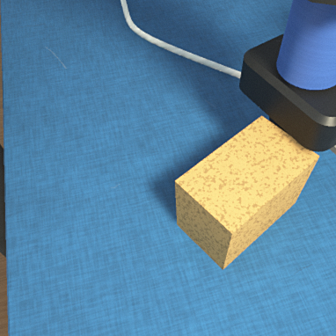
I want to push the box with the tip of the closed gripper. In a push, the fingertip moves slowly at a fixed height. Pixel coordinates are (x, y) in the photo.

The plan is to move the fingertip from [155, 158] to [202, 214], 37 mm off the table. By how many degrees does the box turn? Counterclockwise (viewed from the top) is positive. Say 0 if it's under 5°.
33
